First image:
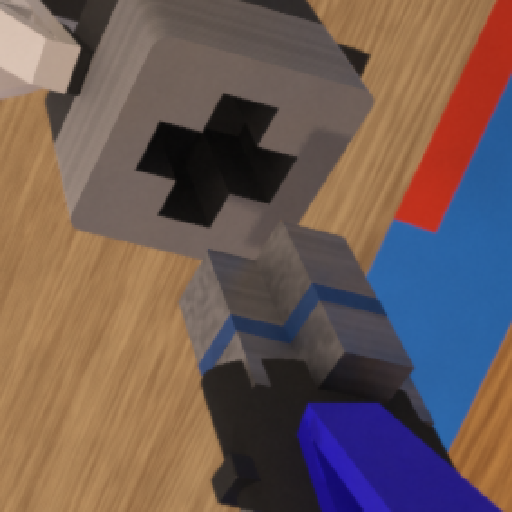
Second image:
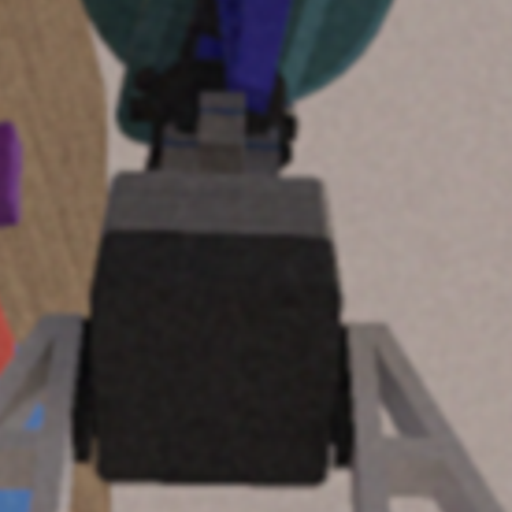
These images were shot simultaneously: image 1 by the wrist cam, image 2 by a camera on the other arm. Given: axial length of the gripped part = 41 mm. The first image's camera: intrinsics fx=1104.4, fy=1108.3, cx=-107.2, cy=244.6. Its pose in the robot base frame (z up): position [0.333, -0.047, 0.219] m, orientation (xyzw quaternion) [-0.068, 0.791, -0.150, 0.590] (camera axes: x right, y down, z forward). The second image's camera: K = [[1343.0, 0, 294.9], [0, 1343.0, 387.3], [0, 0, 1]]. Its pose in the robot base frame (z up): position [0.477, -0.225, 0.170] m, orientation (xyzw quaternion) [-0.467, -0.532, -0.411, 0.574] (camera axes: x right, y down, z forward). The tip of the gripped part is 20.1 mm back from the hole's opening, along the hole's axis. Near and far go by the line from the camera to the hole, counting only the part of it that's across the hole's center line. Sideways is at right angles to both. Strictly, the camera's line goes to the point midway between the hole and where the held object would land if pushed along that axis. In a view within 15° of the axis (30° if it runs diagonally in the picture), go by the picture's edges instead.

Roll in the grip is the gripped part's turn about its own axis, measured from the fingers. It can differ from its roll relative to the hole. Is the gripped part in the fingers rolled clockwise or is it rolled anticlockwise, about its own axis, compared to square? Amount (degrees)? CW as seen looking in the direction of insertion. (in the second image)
Clockwise, 16°

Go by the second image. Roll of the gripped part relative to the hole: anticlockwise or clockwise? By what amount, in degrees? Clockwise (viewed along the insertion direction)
0°
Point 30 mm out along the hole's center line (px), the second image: (220, 164)

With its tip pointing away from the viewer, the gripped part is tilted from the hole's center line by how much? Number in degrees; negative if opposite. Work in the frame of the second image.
0
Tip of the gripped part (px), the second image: (220, 196)
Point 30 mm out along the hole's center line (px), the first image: (303, 370)
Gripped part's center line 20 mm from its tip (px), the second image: (221, 135)
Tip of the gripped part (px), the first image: (268, 290)
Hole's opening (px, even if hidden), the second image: (217, 271)
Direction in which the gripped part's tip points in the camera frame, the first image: [0.00, -0.61, 0.80]
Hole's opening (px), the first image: (216, 163)
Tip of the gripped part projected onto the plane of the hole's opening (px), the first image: (215, 163)
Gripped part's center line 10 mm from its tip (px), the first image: (302, 370)
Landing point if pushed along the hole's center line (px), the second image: (218, 271)
